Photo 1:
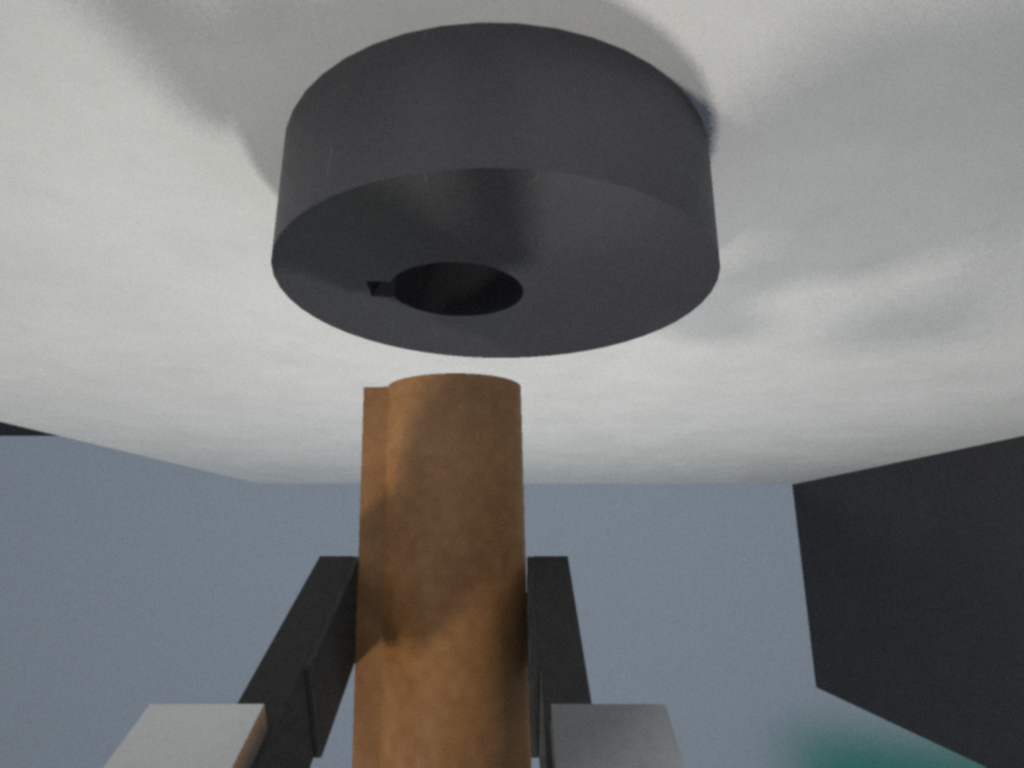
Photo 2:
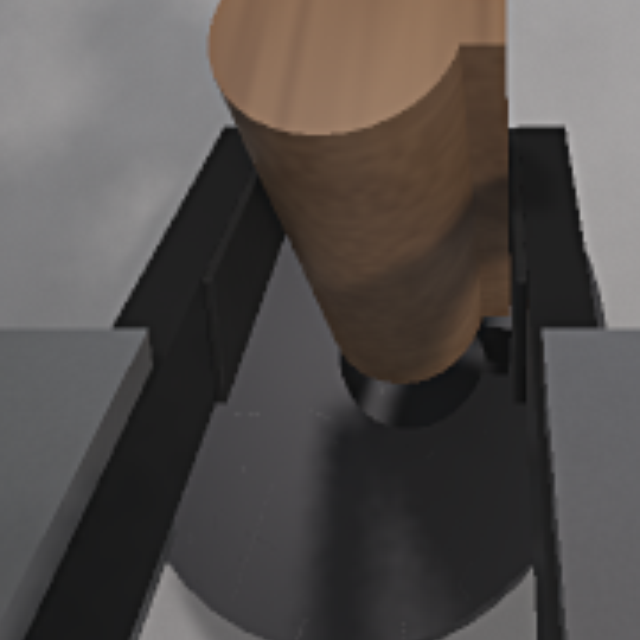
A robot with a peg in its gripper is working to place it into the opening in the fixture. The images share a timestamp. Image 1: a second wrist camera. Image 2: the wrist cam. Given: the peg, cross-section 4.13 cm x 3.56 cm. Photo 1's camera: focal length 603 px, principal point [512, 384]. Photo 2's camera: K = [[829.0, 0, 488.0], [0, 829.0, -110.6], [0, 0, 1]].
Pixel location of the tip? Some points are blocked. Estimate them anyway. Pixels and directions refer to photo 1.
[455, 388]

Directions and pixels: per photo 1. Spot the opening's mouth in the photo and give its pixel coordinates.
[457, 292]

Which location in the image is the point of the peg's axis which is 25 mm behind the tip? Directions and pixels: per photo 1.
[455, 482]

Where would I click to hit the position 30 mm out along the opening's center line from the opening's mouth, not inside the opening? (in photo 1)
[454, 397]

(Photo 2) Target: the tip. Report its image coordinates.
[407, 295]

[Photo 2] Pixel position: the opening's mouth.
[413, 342]

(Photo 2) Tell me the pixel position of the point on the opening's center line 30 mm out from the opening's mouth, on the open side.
[404, 302]

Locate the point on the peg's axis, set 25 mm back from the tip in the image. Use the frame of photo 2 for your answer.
[395, 250]

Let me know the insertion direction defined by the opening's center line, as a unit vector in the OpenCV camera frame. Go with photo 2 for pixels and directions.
[0.00, 0.69, 0.72]

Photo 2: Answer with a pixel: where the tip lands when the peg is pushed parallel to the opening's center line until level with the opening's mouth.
[414, 331]

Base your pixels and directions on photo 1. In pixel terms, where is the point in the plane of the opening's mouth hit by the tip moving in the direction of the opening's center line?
[457, 295]

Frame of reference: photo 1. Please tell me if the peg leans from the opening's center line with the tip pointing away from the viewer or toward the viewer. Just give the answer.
toward

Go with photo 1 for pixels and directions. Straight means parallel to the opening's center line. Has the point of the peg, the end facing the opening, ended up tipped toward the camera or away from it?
Toward the camera

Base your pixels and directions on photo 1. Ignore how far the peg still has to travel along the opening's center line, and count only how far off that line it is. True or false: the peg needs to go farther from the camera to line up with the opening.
False

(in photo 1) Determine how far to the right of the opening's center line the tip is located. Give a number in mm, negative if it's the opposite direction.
0

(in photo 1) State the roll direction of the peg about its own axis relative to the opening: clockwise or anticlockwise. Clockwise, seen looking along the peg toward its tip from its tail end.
anticlockwise

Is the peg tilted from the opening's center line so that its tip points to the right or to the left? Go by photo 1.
left

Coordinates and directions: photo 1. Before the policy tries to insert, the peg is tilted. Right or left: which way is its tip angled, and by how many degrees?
Left, 2 degrees

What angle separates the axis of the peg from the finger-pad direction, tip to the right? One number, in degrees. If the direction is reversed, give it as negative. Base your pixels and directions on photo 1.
-1

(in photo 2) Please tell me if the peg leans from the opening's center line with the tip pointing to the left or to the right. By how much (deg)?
right, 1°
